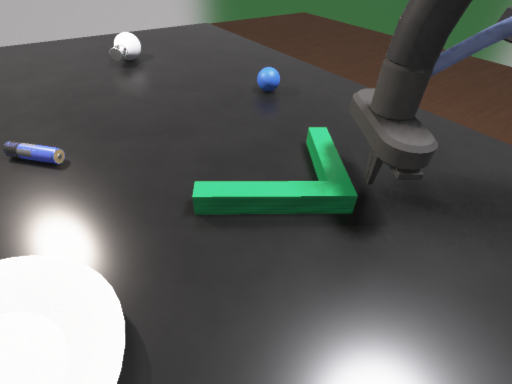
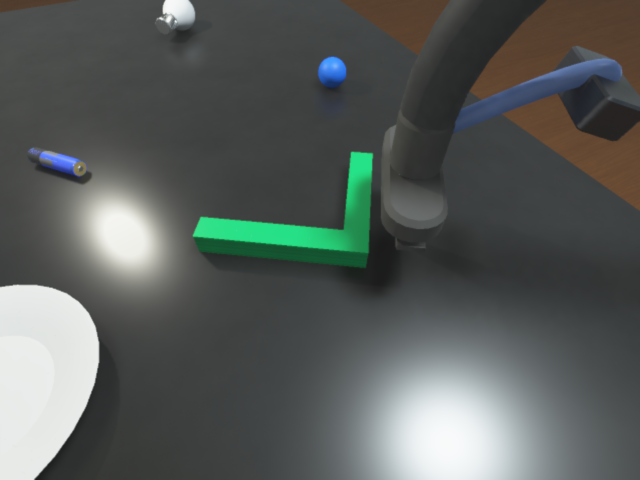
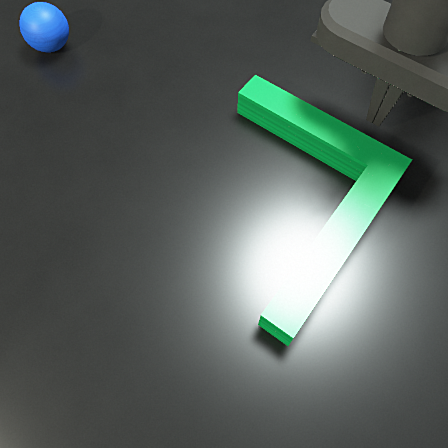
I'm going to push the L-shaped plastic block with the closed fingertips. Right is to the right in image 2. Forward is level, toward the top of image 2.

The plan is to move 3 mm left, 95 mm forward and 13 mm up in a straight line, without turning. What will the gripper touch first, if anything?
Nothing
